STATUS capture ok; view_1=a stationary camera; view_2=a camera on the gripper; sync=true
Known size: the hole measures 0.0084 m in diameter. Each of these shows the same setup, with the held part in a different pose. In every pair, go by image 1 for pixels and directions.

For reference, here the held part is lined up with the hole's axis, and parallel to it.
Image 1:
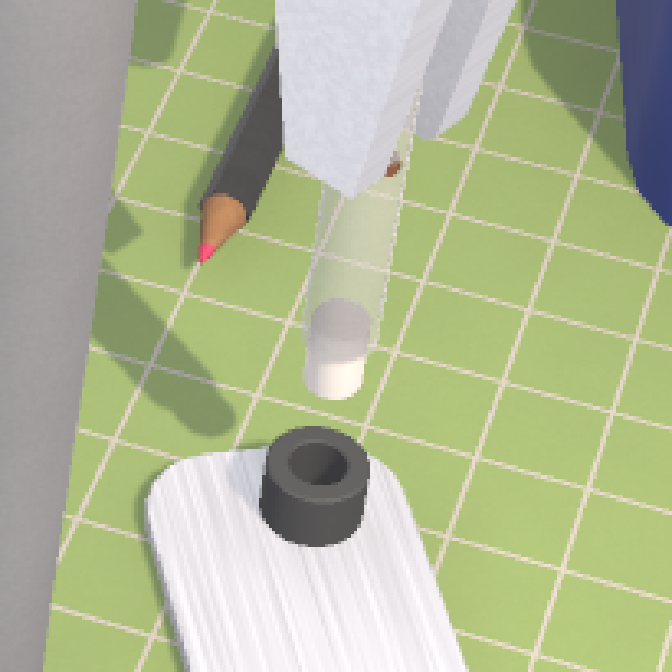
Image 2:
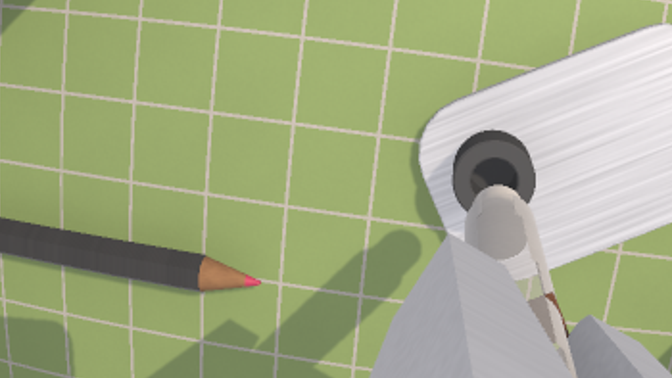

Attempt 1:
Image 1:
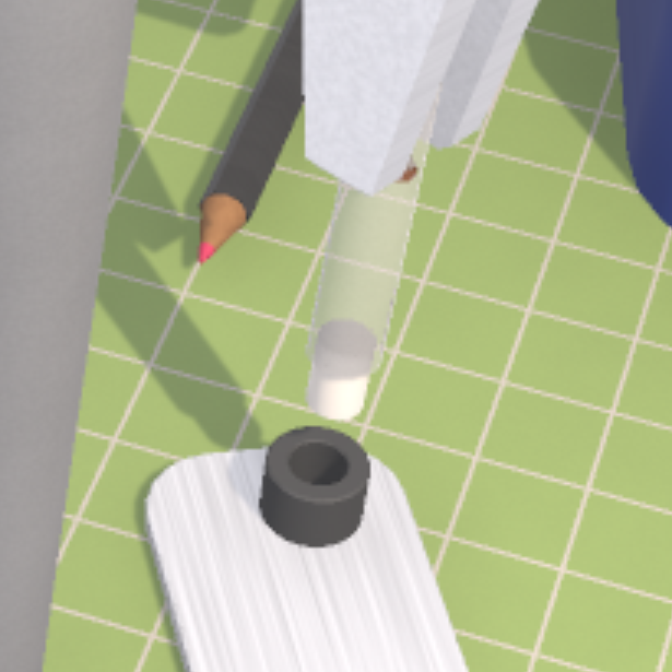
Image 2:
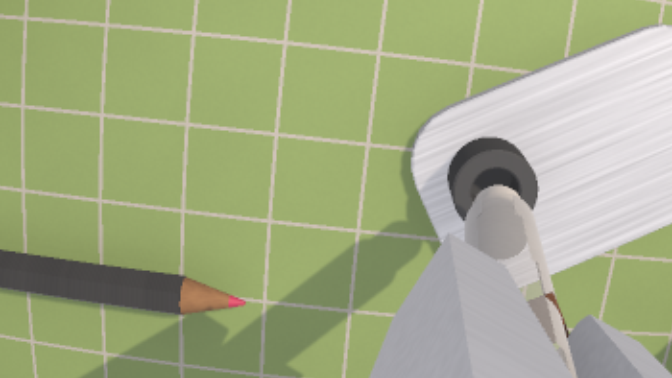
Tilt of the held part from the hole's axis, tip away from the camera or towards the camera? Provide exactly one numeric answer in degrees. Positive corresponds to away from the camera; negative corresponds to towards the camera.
-6.0

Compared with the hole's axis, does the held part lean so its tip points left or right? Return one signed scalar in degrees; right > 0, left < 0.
-1.9

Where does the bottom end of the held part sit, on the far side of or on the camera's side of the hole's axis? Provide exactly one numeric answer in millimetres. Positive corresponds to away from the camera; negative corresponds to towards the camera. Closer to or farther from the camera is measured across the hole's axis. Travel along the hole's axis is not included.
1.3

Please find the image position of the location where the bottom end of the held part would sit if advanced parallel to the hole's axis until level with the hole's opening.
(325, 456)

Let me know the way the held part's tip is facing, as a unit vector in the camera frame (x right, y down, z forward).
[-0.10, 0.77, 0.63]

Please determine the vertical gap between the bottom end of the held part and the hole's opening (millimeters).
11.2 mm

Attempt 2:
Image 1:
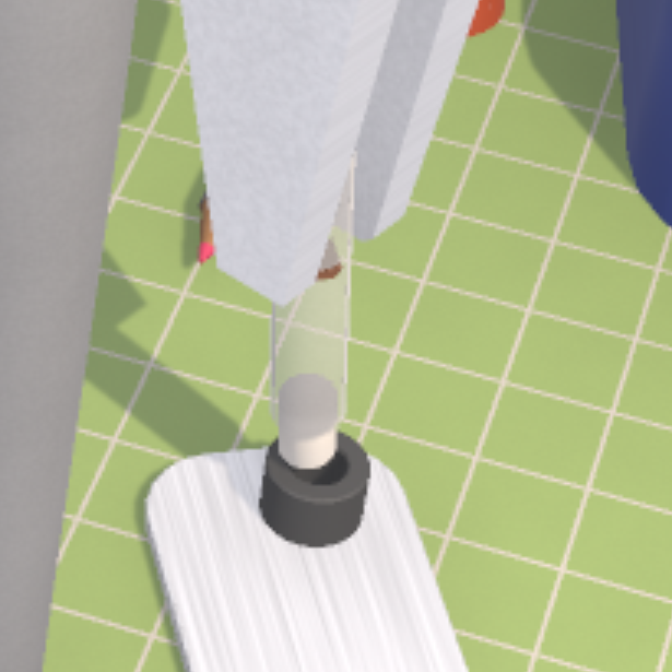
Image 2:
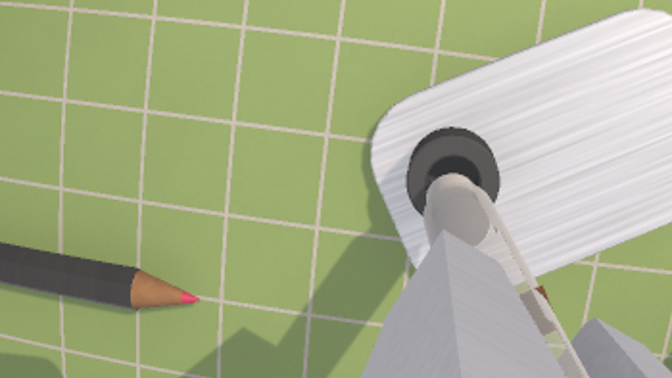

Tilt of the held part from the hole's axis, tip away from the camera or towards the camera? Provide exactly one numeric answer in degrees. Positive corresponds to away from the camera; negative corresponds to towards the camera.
6.5

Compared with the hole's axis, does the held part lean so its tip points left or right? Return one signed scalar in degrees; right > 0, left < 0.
4.7

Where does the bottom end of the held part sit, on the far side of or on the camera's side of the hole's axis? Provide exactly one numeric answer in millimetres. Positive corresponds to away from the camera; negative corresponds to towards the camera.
0.3

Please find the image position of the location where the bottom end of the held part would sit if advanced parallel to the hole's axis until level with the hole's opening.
(305, 458)

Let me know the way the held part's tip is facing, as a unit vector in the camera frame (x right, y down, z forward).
[0.05, 0.63, 0.77]

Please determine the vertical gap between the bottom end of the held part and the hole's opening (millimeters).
2.3 mm

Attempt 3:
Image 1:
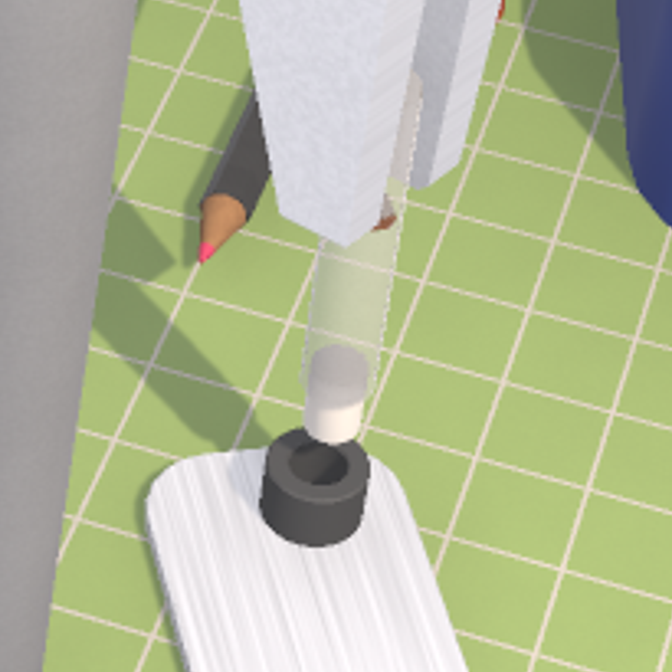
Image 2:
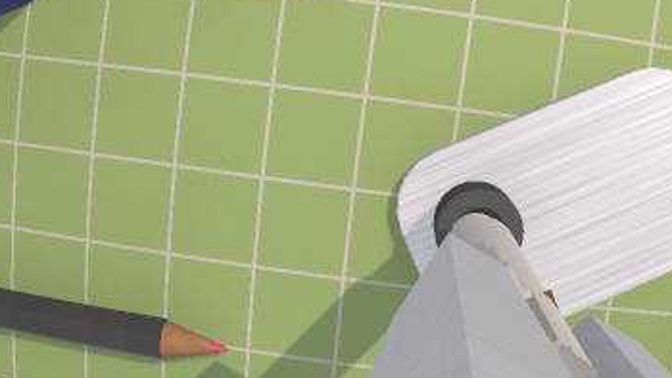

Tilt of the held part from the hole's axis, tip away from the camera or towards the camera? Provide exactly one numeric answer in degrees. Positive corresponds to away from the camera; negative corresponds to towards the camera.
0.5

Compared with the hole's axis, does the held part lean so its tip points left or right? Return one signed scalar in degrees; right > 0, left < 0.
0.5

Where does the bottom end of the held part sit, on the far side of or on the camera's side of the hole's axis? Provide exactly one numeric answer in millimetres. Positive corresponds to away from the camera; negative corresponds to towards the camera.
1.3

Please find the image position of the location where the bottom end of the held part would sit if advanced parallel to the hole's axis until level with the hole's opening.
(325, 456)

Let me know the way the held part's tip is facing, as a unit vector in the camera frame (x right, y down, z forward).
[-0.03, 0.70, 0.71]

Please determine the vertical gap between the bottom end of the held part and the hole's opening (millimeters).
6.8 mm

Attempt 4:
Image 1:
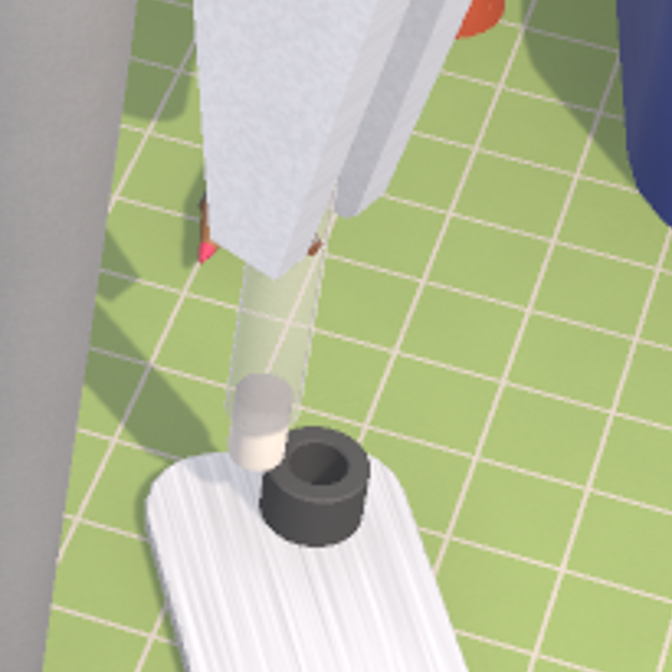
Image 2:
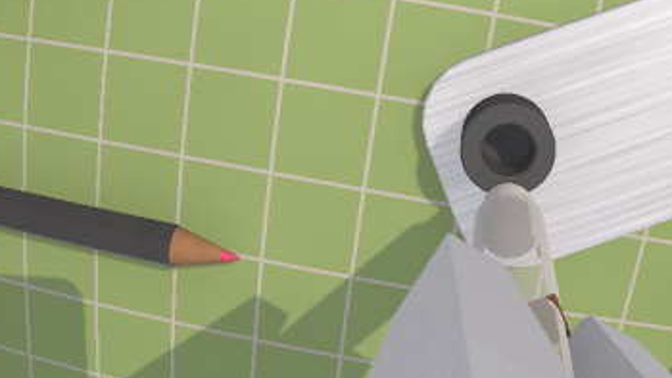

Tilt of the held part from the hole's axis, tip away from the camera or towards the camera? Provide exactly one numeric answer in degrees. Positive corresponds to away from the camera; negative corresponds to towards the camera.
-1.2

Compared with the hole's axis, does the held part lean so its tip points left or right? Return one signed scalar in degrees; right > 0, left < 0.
-0.5

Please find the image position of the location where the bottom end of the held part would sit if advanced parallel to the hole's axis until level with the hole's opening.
(255, 453)

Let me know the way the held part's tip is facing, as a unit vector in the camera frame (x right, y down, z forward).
[-0.06, 0.72, 0.69]

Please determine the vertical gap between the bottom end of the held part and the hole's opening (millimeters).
0.2 mm

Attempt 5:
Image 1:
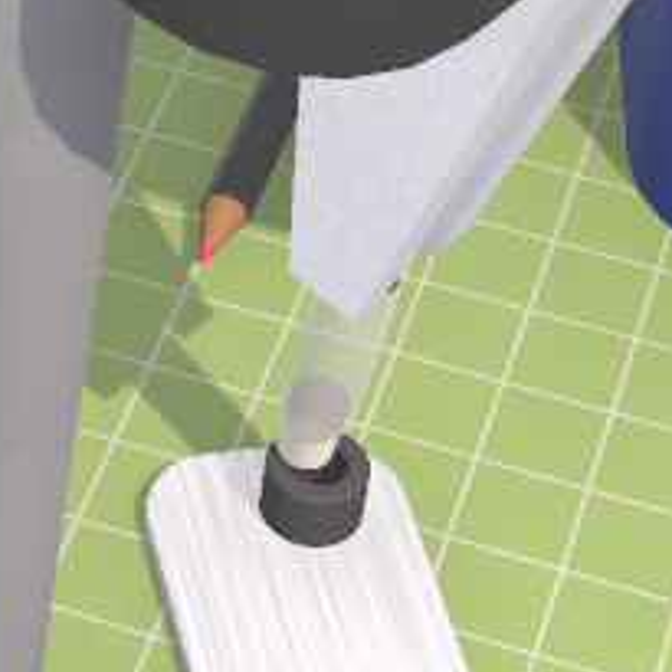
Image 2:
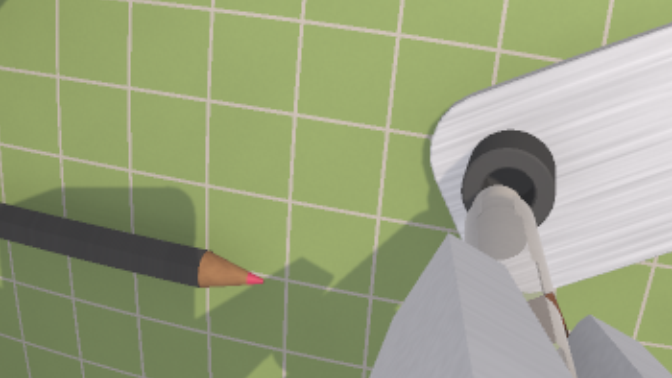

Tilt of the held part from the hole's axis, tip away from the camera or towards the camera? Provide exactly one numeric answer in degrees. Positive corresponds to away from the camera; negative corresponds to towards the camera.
6.7

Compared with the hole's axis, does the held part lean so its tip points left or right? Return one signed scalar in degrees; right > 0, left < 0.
-6.2

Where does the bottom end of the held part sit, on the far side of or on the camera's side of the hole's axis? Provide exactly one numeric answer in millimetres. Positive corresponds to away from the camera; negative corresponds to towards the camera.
1.6

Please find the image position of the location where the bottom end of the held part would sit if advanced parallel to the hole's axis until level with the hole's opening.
(303, 451)

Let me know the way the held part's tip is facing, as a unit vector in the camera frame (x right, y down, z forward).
[-0.13, 0.60, 0.79]

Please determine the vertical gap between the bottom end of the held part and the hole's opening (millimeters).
0.9 mm
